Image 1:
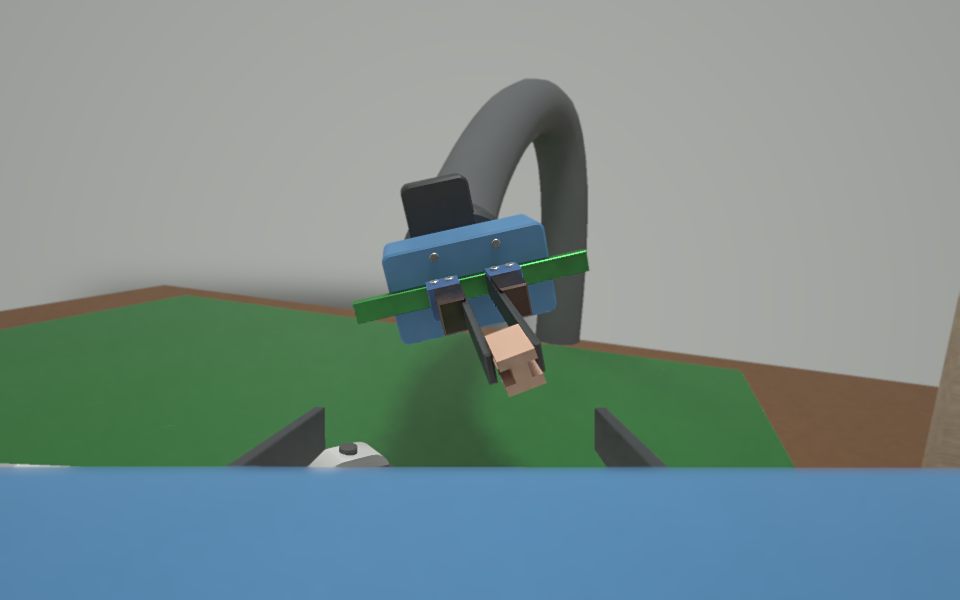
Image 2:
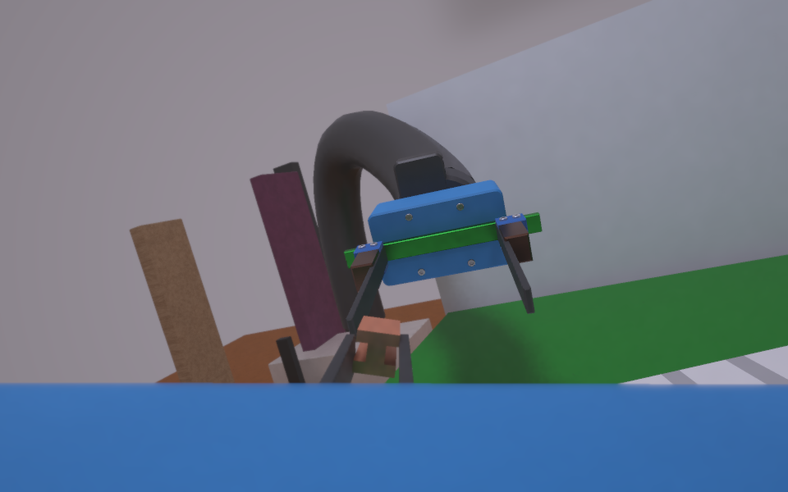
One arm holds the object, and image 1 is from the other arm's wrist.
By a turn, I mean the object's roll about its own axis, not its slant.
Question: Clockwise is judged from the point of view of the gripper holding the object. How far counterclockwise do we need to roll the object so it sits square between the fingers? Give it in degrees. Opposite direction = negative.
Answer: +7.6
